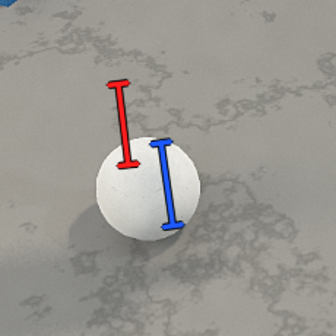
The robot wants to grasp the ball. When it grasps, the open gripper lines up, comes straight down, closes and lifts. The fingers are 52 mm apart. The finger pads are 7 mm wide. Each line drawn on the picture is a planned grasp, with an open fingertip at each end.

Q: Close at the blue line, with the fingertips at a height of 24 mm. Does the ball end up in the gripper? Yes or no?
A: Yes
